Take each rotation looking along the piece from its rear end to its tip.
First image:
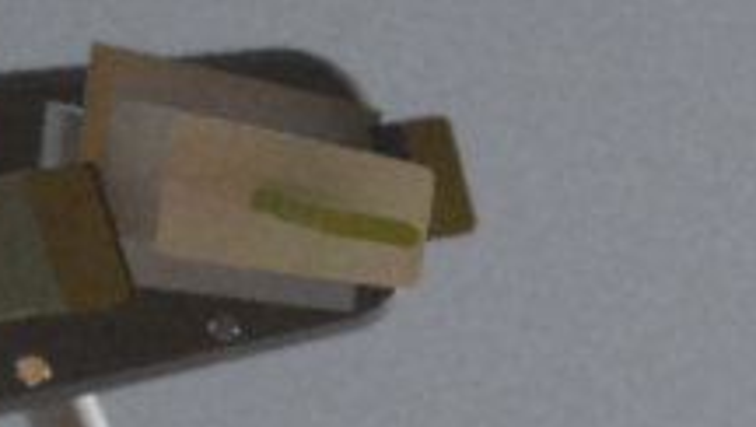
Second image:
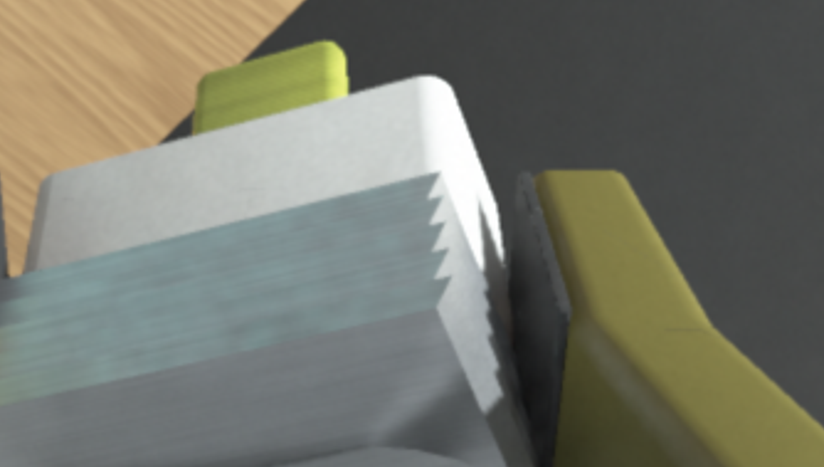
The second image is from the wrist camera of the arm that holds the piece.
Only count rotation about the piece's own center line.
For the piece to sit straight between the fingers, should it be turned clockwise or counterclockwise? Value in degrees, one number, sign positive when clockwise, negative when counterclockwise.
+20.3

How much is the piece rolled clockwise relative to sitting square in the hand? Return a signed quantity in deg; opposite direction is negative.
-20.3
